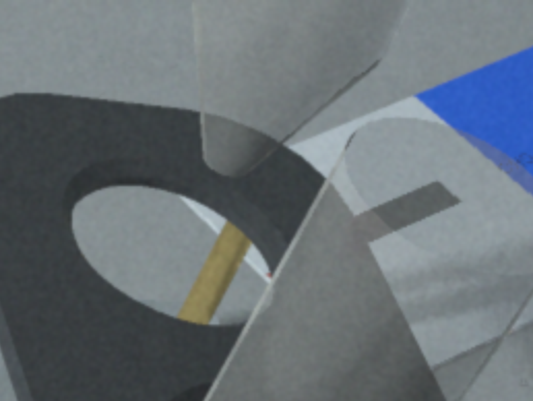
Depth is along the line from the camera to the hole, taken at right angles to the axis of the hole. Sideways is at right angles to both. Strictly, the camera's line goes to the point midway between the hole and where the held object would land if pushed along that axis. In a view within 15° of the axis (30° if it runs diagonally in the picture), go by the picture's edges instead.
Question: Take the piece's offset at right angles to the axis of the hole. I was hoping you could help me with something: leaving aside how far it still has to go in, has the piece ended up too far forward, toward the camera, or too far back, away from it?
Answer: back
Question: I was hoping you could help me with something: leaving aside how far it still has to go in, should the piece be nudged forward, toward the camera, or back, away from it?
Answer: forward
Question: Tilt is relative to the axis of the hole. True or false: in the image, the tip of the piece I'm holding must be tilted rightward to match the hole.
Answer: False
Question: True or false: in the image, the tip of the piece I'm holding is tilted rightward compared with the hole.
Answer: True
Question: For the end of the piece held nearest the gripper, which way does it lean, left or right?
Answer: left
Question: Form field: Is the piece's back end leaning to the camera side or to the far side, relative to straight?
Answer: The back end leans 3° to the camera side.
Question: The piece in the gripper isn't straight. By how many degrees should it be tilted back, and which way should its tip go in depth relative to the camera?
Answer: 3°, tip toward the camera
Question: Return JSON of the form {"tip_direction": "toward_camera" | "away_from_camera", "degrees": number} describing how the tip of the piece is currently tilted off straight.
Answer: {"tip_direction": "away_from_camera", "degrees": 3}
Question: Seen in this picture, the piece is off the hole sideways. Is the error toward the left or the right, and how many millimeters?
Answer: Toward the right, 0.8 mm
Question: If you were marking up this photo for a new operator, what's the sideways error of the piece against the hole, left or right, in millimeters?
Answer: Right, 0.8 mm
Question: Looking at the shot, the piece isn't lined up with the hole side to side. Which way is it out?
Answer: Right
